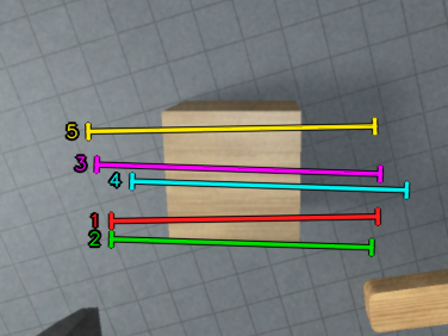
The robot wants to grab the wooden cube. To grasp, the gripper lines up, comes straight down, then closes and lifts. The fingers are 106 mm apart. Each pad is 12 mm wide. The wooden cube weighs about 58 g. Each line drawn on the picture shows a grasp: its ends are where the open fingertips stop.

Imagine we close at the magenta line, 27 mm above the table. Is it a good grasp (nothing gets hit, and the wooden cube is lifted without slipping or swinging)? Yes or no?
Yes
